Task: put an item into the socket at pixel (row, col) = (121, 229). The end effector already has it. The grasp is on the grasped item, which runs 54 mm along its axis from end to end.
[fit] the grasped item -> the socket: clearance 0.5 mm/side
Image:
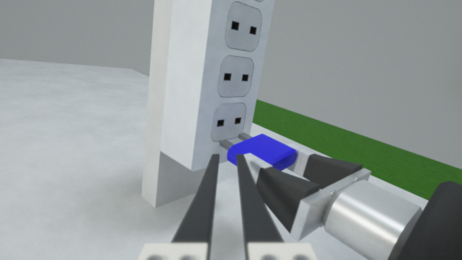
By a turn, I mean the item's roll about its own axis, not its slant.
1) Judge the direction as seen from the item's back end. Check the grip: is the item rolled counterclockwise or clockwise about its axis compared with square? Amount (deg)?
11° counterclockwise

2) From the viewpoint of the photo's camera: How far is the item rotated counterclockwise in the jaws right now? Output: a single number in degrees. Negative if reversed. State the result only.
+11

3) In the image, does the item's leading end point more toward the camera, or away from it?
Away

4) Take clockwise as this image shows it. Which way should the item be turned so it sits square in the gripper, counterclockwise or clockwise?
Clockwise

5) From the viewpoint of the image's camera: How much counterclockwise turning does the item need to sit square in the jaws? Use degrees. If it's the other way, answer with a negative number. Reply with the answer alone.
-11
